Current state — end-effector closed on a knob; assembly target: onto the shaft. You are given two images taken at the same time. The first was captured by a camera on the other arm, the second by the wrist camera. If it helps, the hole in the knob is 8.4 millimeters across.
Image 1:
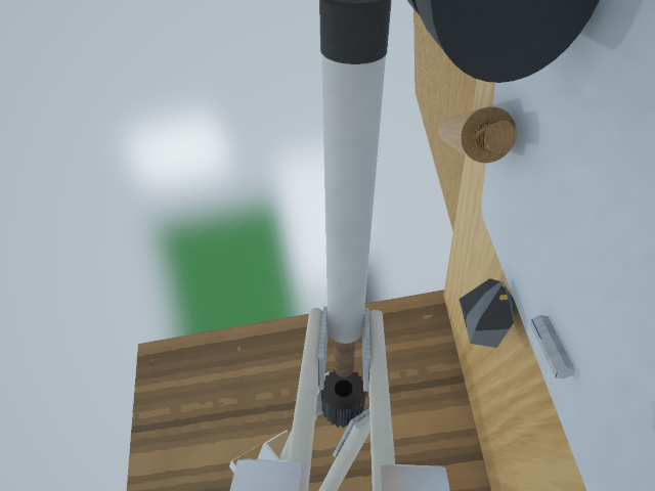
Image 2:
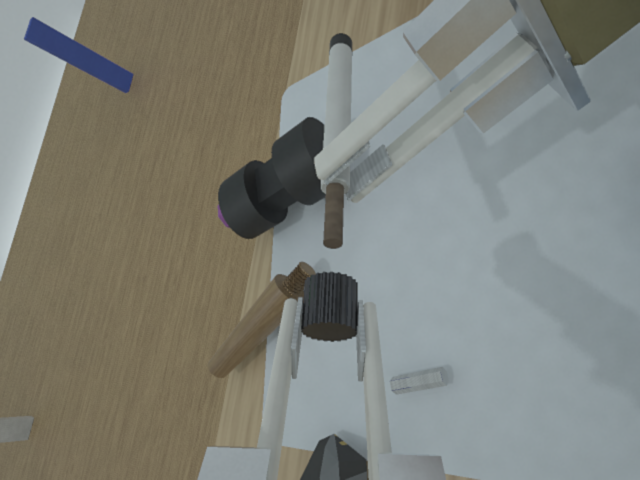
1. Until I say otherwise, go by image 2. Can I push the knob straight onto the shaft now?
Yes. It's lined up and straight, so push it straight on.
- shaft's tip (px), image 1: [344, 368]
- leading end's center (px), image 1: [343, 388]
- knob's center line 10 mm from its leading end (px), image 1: [343, 398]
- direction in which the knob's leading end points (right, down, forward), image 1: [0.01, -0.69, -0.72]
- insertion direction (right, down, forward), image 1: [0.01, -0.69, -0.72]
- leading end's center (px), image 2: [331, 284]
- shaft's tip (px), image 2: [332, 243]
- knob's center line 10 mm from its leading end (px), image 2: [330, 308]
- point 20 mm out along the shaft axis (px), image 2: [331, 288]
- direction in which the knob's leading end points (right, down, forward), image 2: [0.03, -0.86, 0.52]
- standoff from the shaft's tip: 18.3 mm
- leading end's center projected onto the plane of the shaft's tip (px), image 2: [332, 243]
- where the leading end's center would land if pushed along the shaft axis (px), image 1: [344, 368]
